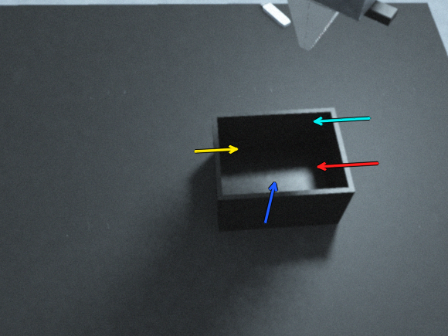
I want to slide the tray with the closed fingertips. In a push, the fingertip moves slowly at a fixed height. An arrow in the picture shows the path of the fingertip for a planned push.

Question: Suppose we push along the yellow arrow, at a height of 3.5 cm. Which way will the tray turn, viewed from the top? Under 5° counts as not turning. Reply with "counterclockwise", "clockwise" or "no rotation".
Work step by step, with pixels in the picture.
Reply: The push goes from (195, 151) to (236, 149).
In the picture, it goes mostly right.
The center of mass is at (275, 173). Projected to the push's height, it's at (277, 166).
The push's line passes above the center of mass.
Pushing right, above the center of mass, turns it clockwise.
Answer: clockwise
